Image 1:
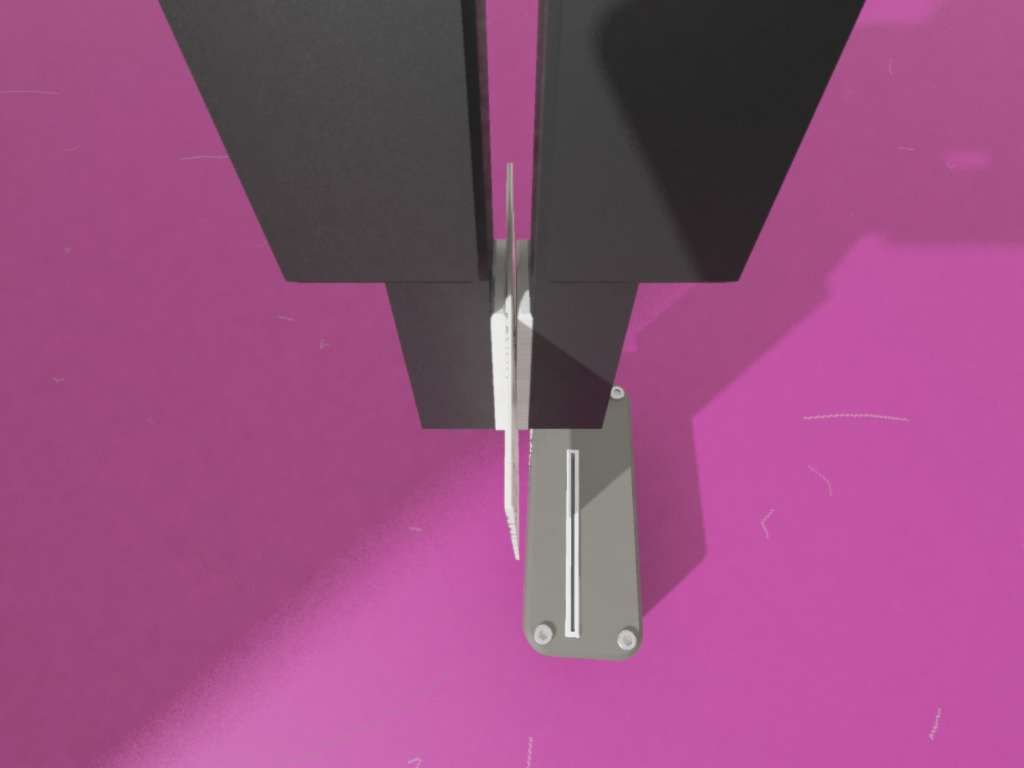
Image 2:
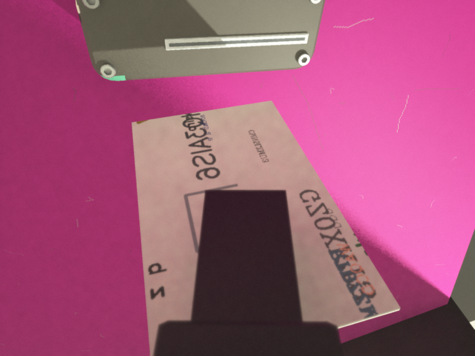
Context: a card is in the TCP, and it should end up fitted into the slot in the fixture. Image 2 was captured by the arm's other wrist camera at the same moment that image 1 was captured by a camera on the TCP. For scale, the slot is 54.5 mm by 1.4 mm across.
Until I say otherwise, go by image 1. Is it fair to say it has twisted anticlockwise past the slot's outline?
Yes

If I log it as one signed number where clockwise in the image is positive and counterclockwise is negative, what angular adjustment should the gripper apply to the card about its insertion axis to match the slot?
3°

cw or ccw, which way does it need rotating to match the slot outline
cw

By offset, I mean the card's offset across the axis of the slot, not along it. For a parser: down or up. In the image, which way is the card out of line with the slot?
up

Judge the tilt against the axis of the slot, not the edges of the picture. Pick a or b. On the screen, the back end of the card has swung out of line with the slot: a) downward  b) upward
a

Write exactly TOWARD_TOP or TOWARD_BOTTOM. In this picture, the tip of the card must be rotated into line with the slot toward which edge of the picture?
TOWARD_BOTTOM

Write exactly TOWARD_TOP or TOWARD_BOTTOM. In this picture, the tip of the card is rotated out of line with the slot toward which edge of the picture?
TOWARD_TOP

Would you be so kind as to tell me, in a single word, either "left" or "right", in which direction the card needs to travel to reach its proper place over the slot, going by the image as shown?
right

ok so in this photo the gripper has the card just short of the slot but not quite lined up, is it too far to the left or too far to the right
too far to the left

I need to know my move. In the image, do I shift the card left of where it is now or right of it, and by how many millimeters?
Right of it, 17.8 mm
